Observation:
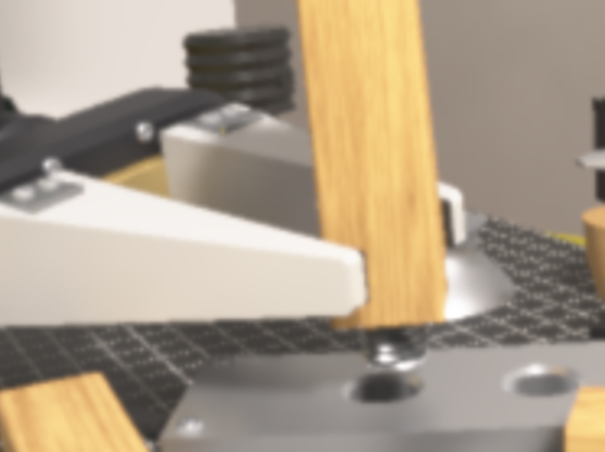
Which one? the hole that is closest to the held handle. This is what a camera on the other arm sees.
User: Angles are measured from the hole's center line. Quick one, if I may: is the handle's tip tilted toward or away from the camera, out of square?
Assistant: Away

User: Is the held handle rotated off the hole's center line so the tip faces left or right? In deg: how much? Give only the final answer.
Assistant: Right, 2°

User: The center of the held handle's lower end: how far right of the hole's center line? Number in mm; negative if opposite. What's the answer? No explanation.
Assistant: 3.8

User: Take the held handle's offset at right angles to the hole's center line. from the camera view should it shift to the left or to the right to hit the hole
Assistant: to the left

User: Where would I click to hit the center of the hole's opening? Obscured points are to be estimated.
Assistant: [382, 387]

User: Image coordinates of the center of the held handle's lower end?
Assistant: [397, 357]

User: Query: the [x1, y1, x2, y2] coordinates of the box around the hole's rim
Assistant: [347, 374, 418, 401]

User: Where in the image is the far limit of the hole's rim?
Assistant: [382, 374]

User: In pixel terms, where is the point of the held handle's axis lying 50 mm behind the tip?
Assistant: [374, 147]

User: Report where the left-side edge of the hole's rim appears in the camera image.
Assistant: [347, 389]

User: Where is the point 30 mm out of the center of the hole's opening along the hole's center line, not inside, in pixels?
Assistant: [373, 263]

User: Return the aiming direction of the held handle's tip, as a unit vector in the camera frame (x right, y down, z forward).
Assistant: [0.10, 0.94, 0.32]

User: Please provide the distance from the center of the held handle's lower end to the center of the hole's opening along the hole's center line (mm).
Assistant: 7.2 mm

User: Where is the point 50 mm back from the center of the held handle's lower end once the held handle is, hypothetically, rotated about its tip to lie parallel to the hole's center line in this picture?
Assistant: [382, 143]

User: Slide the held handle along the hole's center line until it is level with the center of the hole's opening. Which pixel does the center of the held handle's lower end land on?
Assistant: [399, 386]
